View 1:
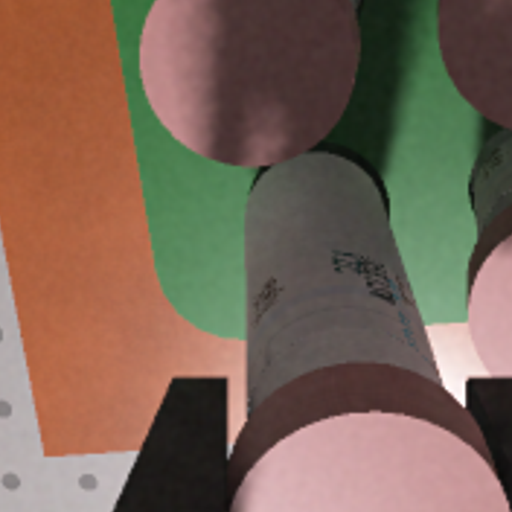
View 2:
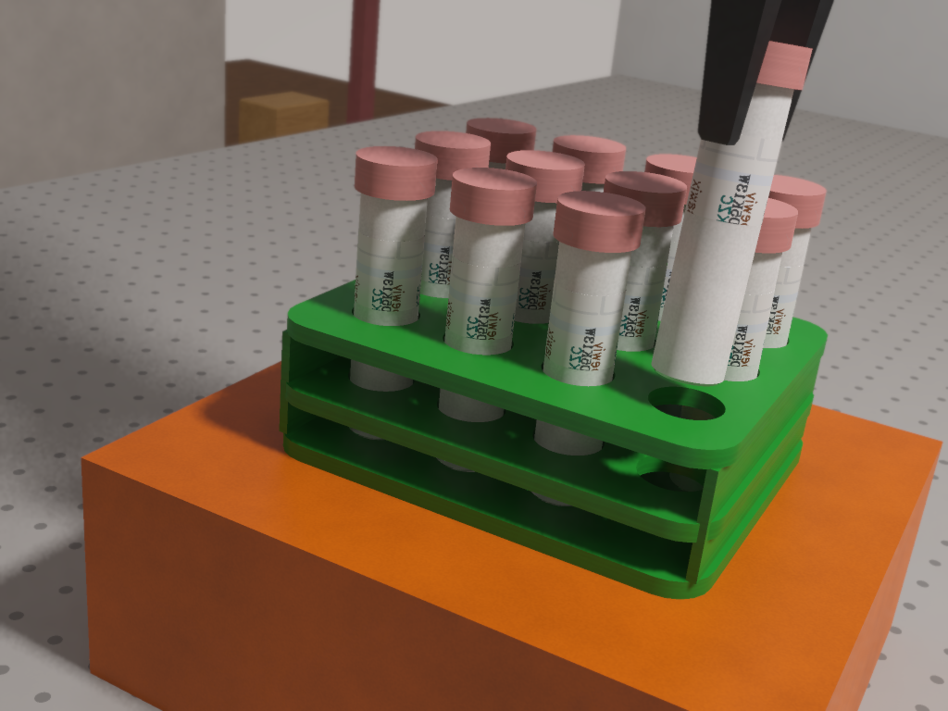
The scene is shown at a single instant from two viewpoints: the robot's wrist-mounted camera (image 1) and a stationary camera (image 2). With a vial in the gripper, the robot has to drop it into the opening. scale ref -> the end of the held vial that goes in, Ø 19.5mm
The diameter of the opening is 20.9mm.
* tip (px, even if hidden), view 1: [314, 217]
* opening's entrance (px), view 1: [318, 210]
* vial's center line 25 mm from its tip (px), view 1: [324, 279]
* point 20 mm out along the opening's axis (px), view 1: [307, 255]
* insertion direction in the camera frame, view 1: [0.13, -0.28, 0.95]
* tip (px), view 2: [686, 374]
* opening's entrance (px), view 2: [686, 403]
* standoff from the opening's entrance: 7.8 mm
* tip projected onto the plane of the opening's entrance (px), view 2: [681, 401]
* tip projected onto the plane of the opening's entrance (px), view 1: [318, 201]
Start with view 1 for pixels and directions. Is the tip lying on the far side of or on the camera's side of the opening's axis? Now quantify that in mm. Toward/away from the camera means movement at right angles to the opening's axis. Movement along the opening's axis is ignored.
1.4 mm to the camera's side
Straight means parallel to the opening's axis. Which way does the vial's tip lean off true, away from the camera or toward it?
Away
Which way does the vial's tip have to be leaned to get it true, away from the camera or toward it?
Toward
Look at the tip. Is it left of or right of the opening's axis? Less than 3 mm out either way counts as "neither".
neither
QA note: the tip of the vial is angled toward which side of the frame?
Left
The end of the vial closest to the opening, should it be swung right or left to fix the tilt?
It should be swung right.
